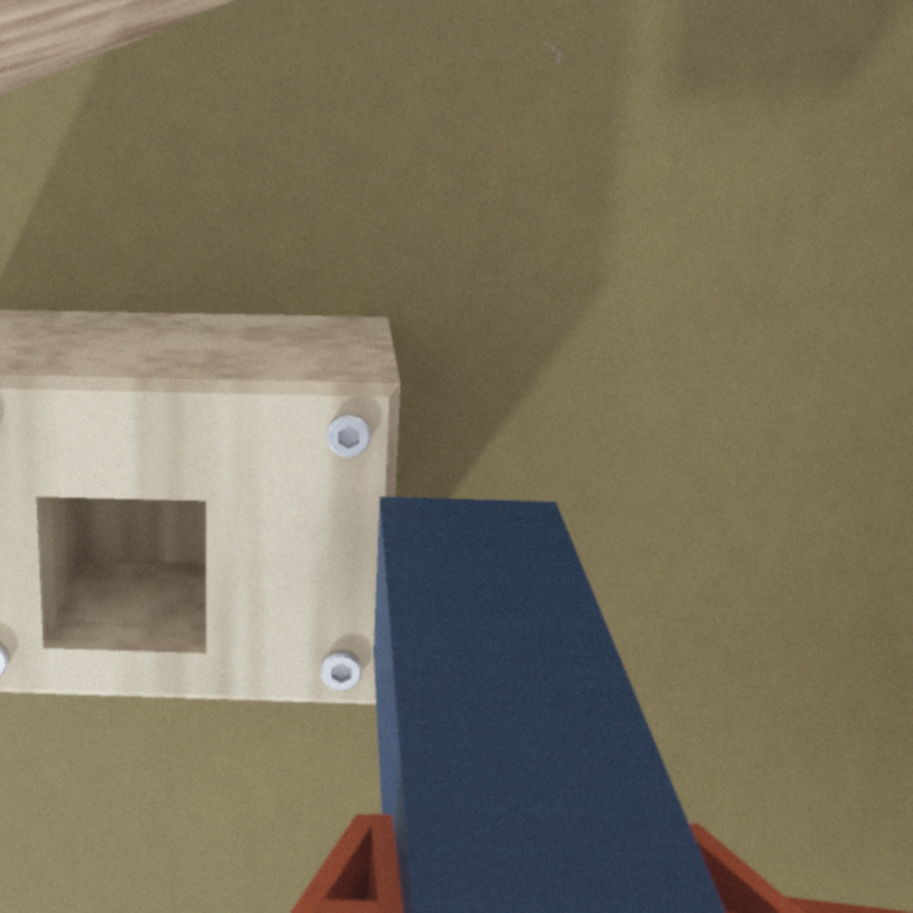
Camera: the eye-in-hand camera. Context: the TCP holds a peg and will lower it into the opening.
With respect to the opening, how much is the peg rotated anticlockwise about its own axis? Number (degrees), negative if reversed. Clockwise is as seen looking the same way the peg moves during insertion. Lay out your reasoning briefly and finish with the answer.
Across its tip, its midline runs from (376, 575) to (549, 581)
Matched to the opening, that would run from (376, 575) to (549, 581)
So it's rolled about 0°
Answer: 0

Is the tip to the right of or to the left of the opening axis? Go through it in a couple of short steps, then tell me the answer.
Tip at (462, 578), opening at (122, 576)
Gap along the axis ≈ 5.6 mm
Pushed straight in, it lands at (457, 557)
Its miss has a component of 333.5 px to the right
Scale that way ≈ 8.75 px/mm
Offset = 333.5 / 8.75 = 38.1 mm
Answer: right

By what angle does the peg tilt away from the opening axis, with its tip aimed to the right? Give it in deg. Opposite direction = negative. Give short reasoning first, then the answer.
Tip at (462, 578)
50 mm back along its center line: (521, 863)
If it were straight, that would be at (530, 873)
The difference has a component of 10.5 px to the left
At about 13.56 px/mm, that's 10.5 / 13.56 = 0.8 mm
Its tail end leans asin(0.8 / 50) = 1° that way, so its tip points to the right
Answer: 1

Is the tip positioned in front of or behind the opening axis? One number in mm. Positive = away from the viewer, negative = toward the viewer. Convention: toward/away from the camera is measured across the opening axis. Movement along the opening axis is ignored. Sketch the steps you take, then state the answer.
Tip at (462, 578), opening at (122, 576)
Gap along the axis ≈ 5.6 mm
Pushed straight in, it lands at (457, 557)
Its miss has a component of 36.3 px toward the viewer
Scale that way ≈ 7.95 px/mm
Offset = 36.3 / 7.95 = 4.6 mm
Answer: -4.6

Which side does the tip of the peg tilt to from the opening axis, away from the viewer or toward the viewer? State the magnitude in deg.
1° away

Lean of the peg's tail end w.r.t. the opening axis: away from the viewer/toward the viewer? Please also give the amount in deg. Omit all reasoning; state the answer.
1° toward

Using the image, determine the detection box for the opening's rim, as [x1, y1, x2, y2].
[35, 496, 206, 653]

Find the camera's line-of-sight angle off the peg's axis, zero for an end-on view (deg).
25

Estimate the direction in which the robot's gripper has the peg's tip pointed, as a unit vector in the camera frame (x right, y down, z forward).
[0.07, -0.30, 0.95]
